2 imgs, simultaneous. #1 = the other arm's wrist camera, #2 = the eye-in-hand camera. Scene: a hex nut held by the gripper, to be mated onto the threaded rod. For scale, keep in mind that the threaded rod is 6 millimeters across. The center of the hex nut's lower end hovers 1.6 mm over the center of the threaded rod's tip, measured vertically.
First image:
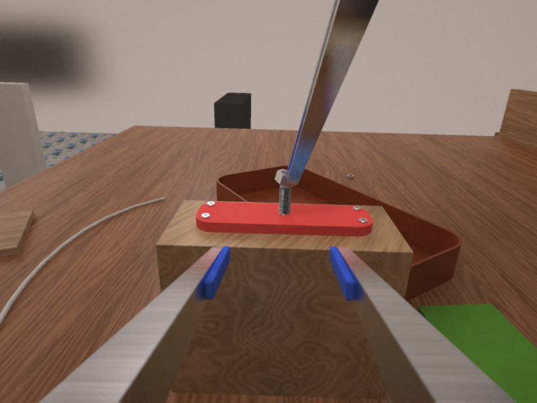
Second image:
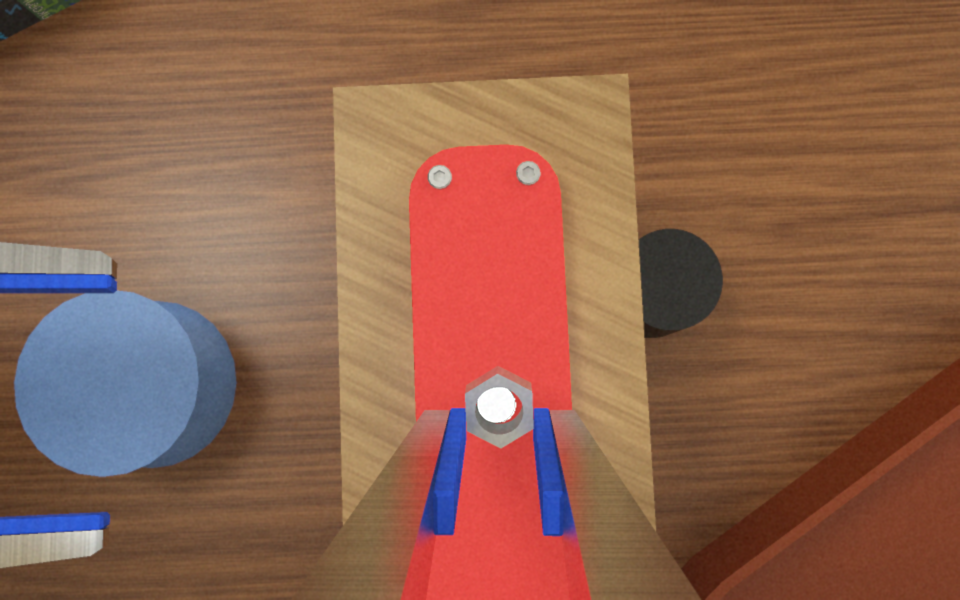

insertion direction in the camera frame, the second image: [0.02, 0.11, 0.99]
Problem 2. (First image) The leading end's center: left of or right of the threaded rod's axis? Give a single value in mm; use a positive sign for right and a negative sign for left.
-0.4
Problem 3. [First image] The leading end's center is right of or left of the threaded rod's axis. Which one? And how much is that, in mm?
0.4 mm left
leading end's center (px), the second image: (499, 401)
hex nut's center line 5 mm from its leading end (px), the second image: (499, 411)
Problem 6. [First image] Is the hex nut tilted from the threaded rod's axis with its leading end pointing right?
no
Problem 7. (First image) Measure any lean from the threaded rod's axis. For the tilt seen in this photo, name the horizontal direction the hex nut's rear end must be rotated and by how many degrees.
Left, 16°
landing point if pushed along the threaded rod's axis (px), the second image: (499, 401)
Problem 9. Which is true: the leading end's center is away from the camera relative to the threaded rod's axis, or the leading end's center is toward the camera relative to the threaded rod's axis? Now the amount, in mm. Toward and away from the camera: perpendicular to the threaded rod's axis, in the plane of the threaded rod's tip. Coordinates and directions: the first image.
0.5 mm away
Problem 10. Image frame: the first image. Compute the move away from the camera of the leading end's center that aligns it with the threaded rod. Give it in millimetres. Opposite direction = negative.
-0.5
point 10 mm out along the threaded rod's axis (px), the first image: (286, 166)
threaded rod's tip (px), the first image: (285, 186)
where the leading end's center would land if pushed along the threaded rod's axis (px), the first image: (284, 185)
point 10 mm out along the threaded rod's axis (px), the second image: (495, 404)
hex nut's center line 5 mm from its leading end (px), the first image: (288, 173)
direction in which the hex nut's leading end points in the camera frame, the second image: [0.03, -0.17, 0.99]
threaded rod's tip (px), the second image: (496, 403)
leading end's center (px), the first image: (284, 182)
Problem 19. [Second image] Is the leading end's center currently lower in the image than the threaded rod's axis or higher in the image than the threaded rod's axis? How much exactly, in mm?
0.4 mm higher
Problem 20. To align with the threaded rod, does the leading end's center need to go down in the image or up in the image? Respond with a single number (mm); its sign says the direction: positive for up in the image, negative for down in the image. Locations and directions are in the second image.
-0.4
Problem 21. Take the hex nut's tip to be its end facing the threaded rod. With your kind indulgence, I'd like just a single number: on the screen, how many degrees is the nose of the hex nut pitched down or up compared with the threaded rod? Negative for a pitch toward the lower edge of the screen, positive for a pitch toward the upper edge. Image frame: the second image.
+16°
